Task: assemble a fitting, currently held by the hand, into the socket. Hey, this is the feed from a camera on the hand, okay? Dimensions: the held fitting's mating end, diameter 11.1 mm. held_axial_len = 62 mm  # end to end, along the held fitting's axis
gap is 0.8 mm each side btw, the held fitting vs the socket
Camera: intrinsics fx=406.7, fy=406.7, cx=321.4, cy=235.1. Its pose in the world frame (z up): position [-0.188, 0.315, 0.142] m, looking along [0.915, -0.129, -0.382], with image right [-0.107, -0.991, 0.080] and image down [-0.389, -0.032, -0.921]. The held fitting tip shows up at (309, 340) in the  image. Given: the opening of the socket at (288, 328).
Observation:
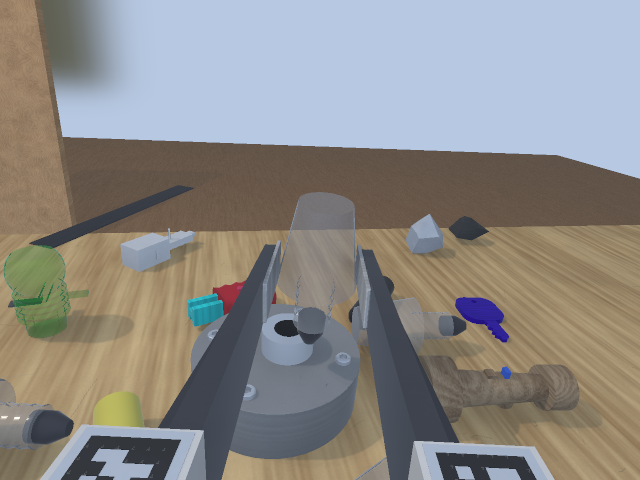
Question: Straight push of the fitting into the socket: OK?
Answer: No. Tilt the fitting's upper end 5° farther from the camera, pivoting on its bottom. Shift the fitting 9.3 mm left and 11.7 mm farther from the camera. Then slide it straight in.

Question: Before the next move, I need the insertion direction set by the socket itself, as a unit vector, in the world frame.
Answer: [0.00, 0.00, -1.00]

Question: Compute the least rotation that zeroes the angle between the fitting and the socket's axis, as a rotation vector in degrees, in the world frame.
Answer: [-1, 5, 0]

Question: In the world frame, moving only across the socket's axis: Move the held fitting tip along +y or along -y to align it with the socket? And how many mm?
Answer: 8.1 mm +y

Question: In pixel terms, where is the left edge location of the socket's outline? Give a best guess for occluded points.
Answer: (274, 327)

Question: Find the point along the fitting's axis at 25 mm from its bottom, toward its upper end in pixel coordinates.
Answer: (315, 290)

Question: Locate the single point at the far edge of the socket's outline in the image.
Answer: (289, 319)

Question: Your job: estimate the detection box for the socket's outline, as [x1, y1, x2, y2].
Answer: [274, 319, 302, 336]

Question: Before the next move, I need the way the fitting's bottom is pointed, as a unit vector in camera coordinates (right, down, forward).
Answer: [-0.11, 0.88, 0.46]

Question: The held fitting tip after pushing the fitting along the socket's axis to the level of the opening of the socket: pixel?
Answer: (308, 345)

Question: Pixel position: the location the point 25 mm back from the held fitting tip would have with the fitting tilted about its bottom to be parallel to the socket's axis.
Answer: (313, 287)

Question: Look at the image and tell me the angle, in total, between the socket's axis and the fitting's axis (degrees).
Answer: 5
